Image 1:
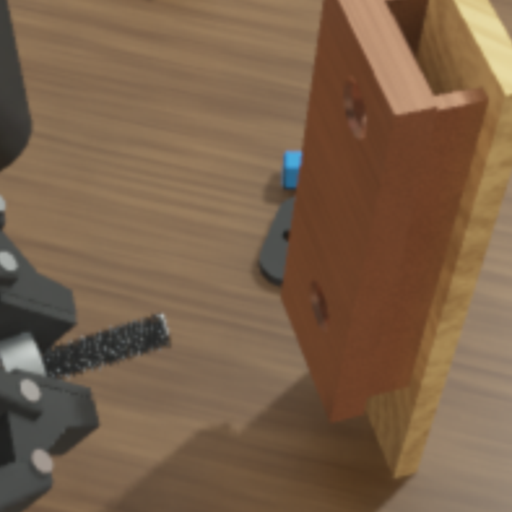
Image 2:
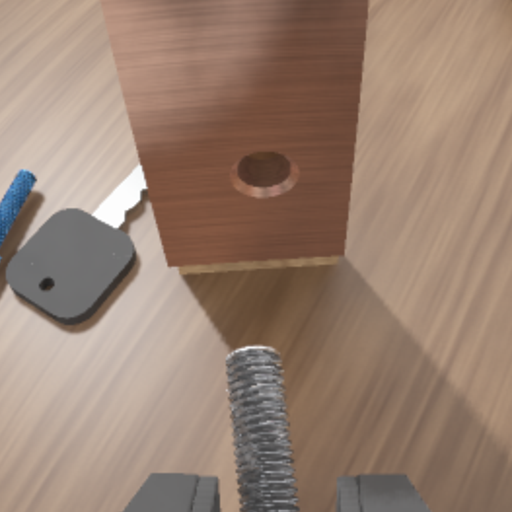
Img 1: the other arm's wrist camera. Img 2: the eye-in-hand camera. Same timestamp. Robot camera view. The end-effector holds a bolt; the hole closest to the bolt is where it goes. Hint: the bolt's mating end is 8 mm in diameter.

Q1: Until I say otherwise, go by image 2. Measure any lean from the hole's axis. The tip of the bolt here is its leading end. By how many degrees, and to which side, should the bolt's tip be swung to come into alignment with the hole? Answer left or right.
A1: 3 degrees, right
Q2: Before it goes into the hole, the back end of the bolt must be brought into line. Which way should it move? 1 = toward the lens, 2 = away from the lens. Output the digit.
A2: 1
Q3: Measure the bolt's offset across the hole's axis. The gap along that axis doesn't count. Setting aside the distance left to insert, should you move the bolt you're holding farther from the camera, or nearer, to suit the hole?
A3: Nearer
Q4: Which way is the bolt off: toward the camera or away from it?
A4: Away from the camera, 0.8 mm.
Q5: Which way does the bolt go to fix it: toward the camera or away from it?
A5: Toward the camera, 0.8 mm.
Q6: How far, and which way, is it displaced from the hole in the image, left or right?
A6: 3.3 mm left
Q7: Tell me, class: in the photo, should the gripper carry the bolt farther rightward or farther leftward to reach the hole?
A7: It should carry it farther rightward.
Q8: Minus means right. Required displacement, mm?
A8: -3.3 mm
